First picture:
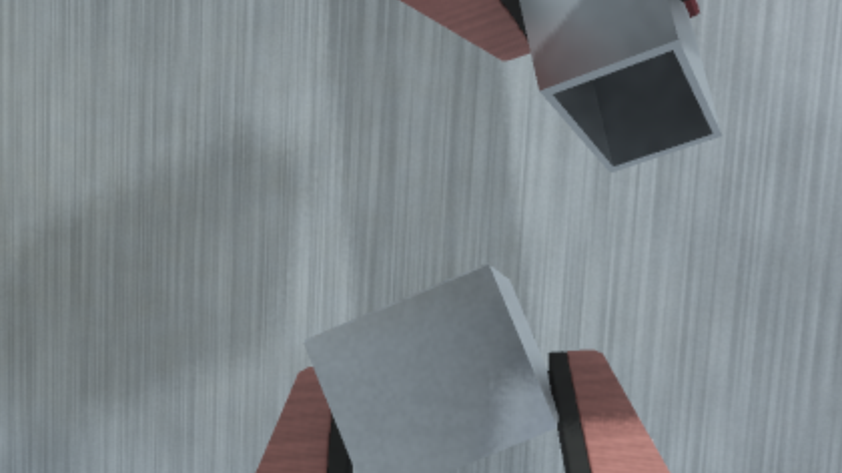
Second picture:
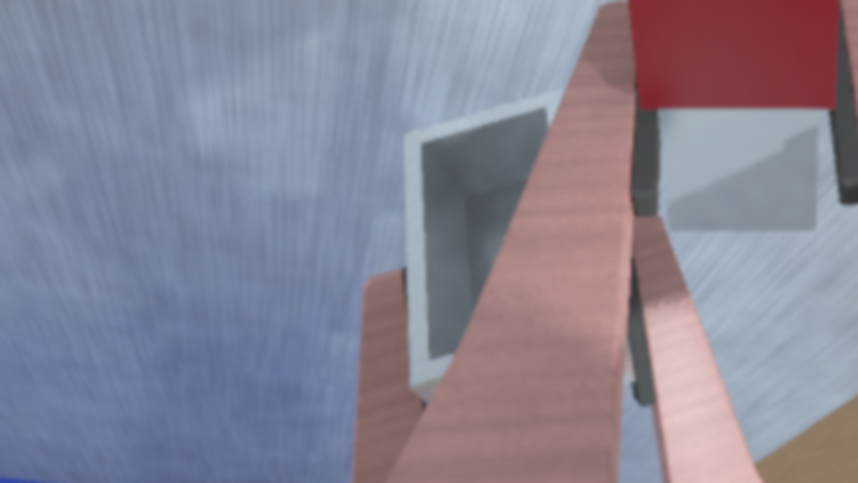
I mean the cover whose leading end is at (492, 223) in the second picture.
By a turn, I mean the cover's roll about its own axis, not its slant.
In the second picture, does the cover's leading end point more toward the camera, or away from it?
Toward

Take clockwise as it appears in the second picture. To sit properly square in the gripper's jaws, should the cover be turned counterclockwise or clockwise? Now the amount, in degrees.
8° counterclockwise

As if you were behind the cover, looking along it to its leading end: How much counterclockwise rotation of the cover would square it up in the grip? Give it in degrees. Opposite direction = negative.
-8
